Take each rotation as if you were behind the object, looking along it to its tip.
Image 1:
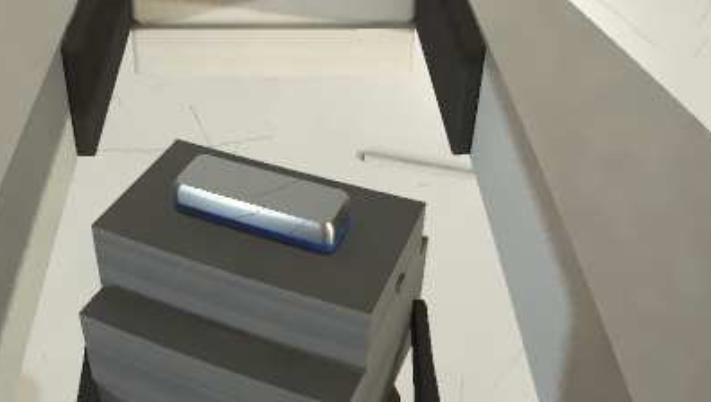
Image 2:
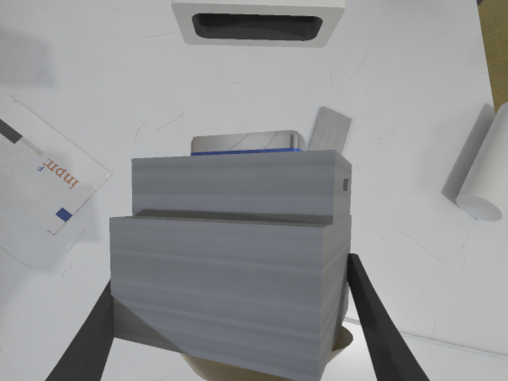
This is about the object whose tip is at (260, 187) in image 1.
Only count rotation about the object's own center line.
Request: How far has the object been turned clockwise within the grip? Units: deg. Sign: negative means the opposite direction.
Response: -25
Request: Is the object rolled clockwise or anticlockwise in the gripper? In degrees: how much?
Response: anticlockwise, 25 degrees
